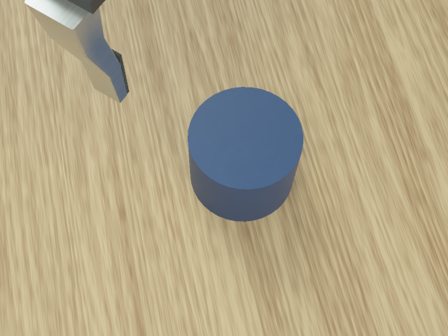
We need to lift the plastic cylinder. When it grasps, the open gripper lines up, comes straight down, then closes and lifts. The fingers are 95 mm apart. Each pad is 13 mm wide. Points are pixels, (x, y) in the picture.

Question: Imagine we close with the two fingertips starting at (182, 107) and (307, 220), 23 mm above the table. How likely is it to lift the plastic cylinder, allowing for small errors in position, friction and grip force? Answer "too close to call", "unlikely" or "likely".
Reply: likely
